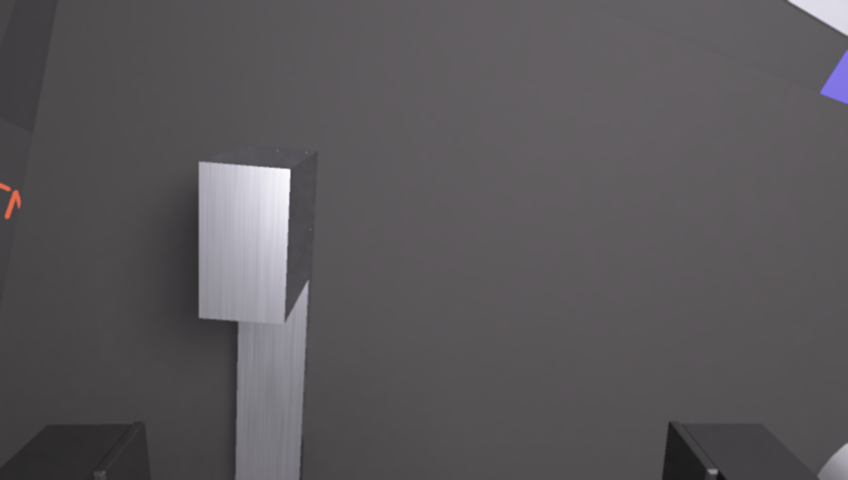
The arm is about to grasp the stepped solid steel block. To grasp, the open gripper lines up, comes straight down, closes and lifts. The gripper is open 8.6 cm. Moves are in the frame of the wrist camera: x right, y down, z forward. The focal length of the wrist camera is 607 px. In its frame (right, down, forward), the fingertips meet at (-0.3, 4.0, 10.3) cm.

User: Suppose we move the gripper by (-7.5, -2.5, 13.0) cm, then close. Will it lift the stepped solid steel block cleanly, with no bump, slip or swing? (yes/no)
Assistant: yes
